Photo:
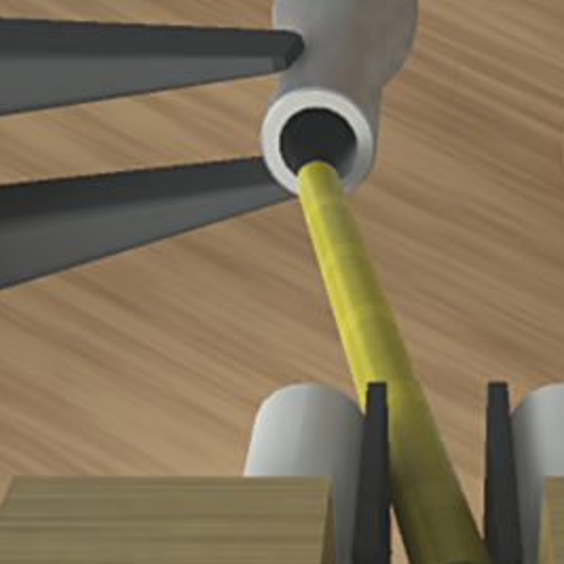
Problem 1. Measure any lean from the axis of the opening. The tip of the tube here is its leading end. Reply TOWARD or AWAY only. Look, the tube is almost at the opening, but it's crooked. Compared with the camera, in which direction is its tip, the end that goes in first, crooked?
AWAY
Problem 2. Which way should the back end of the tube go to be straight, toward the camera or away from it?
Away from the camera, by 7.4°.
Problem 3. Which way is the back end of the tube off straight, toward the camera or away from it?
Toward the camera, by 7.4°.
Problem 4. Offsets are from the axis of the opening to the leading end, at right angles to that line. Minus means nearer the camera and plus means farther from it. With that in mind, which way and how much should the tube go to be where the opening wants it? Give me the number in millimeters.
-4 mm
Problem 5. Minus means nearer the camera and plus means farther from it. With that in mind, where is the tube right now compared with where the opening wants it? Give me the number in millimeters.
+4 mm
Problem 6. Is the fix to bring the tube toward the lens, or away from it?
Toward the lens, 4 mm.
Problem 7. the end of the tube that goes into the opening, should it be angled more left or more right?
right
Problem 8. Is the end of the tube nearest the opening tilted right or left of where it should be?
left
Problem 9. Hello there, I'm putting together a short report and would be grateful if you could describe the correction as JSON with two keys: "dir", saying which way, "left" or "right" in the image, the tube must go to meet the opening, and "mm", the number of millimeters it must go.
{"dir": "left", "mm": 1}
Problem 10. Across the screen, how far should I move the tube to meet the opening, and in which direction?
1 mm to the left
